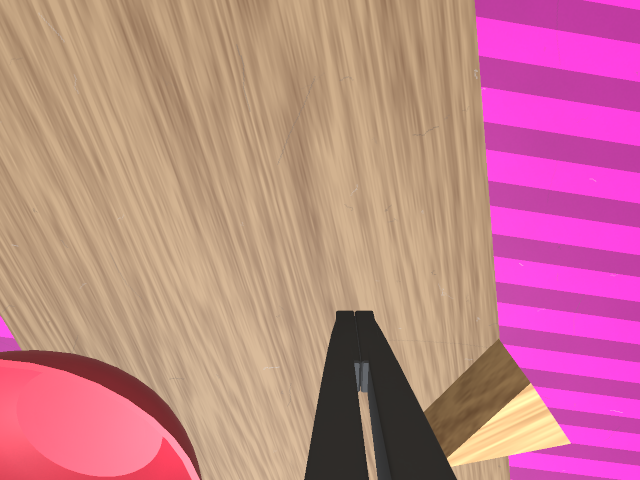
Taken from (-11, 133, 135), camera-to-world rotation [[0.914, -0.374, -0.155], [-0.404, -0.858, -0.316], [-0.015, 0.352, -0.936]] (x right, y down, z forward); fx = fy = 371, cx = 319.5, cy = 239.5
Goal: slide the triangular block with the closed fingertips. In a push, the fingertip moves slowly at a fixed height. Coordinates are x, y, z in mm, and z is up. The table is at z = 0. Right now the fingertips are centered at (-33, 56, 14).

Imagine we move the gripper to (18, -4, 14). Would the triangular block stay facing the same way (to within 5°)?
No

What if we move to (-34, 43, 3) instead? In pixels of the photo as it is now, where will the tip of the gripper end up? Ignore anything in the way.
(362, 333)

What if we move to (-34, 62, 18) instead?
(345, 317)

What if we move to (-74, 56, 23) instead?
(255, 373)

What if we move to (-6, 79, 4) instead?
(396, 236)

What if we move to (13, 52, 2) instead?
(463, 274)
